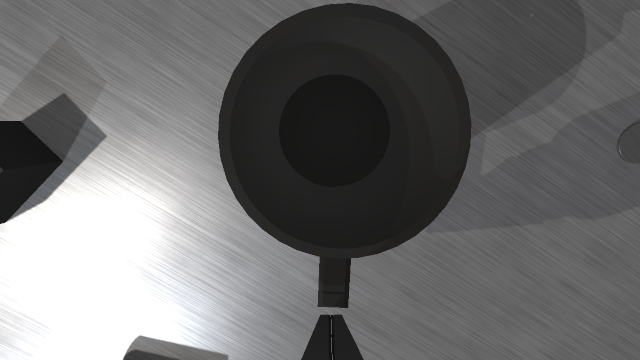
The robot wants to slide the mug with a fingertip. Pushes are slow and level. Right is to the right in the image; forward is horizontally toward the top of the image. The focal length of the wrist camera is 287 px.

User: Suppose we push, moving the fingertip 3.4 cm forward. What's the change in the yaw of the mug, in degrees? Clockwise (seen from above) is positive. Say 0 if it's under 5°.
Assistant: 0

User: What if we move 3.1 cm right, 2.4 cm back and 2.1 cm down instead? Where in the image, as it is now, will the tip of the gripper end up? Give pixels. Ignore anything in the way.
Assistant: (385, 338)

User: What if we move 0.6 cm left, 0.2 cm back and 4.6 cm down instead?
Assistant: (319, 277)
